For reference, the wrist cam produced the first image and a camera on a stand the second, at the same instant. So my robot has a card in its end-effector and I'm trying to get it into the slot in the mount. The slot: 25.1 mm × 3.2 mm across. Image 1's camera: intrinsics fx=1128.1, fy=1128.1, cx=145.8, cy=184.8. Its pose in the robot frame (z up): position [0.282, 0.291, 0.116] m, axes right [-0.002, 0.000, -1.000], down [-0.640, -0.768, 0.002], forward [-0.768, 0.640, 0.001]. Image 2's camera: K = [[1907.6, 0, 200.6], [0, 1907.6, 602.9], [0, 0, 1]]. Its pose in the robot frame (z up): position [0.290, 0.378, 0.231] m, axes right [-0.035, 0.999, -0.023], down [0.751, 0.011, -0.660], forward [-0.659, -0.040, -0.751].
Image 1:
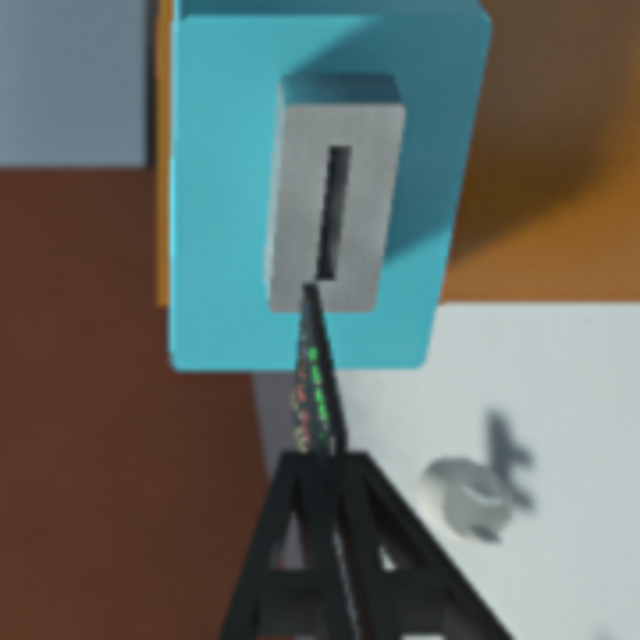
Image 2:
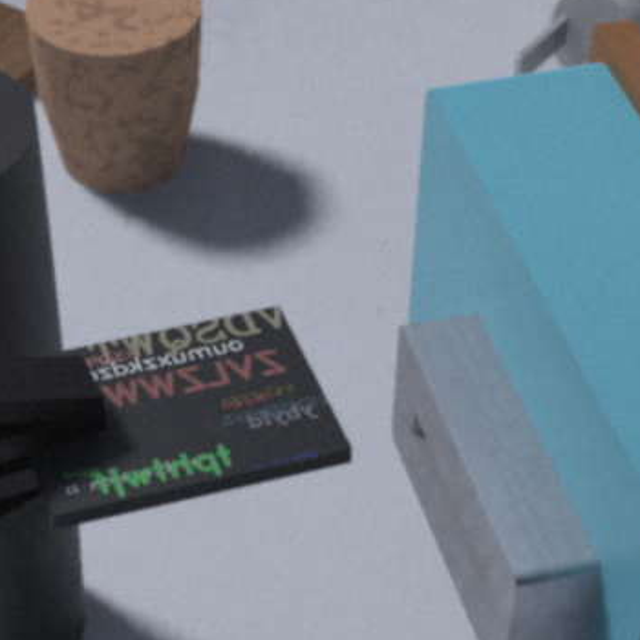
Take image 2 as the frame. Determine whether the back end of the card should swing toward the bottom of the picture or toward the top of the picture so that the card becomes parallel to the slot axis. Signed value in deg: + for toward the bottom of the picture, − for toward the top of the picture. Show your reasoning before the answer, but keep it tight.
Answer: Leading end at (314, 381)
20 mm back along its center line: (136, 420)
If it were straight, that would be at (133, 411)
The difference has a component of 9.0 px toward the bottom of the picture
At about 9.45 px/mm, that's 9.0 / 9.45 = 1.0 mm
Its back end leans asin(1.0 / 20) = 3° that way, so its leading end points toward the top of the picture
Answer: -3

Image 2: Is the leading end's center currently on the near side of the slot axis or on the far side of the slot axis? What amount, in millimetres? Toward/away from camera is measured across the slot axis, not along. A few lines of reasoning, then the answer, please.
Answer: Image 2: leading end at (314, 381), slot at (448, 501)
Image 1: leading end at (304, 345), slot at (332, 215)
Let g be the gap along the axis, d the offset away from image 2's camera, and s the offset downward in image 2
s ≈ -15.0 mm
In image 2 it looks 11.8 mm out along the axis: 0.97 g + 0.26 d + 0.01 s = 11.8
In image 1 it looks 18.2 mm out along the axis: 0.62 g + 0.68 d - 0.39 s = 18.2
Solving: g = 9.9 mm, d = 9.2 mm
Answer: 9.2 mm to the far side

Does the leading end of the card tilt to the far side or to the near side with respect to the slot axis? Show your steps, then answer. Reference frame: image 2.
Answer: If it were straight, the card would be seen about 78° from end-on
It's seen about 75° from end-on
Its back end leans 78 - 75 = 3° to the near side, so its leading end points to the far side
Answer: far side

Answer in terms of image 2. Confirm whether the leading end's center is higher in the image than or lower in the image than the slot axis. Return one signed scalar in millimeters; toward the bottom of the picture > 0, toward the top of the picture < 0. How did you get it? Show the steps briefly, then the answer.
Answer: Leading end at (314, 381), slot at (448, 501)
Gap along the axis ≈ 9.9 mm
Pushed straight in, it lands at (403, 366)
Its miss has a component of 140.9 px toward the top of the picture
Scale that way ≈ 9.42 px/mm
Offset = 140.9 / 9.42 = 15.0 mm
Answer: -15.0

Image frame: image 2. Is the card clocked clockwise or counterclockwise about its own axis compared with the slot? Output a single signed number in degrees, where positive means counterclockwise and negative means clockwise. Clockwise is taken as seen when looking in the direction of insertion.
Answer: 0
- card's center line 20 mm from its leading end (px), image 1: (320, 439)
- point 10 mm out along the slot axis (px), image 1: (342, 258)
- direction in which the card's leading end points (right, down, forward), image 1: [0.01, -0.52, 0.85]
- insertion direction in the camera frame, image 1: [0.00, -0.58, 0.81]
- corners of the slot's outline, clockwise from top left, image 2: (413, 410), (487, 577), (484, 599), (412, 432)
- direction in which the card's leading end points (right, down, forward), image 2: [0.96, -0.23, 0.18]
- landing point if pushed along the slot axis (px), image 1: (296, 301)
